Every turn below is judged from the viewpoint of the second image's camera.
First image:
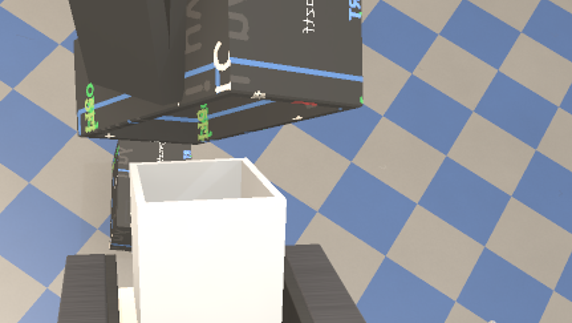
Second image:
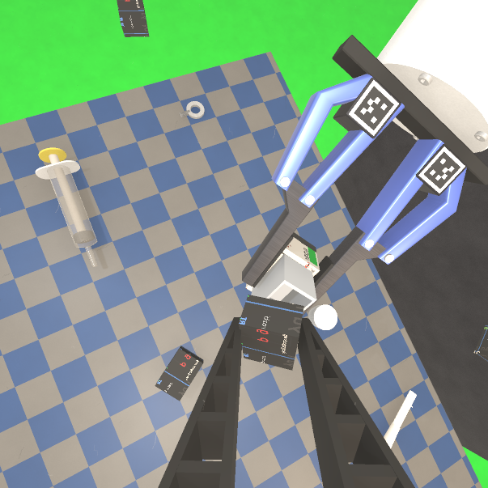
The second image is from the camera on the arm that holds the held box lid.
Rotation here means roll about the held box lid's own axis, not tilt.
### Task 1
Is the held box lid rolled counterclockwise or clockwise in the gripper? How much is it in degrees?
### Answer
Counterclockwise, 3 deg
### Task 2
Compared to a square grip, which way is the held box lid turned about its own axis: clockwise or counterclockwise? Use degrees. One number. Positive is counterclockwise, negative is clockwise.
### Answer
3
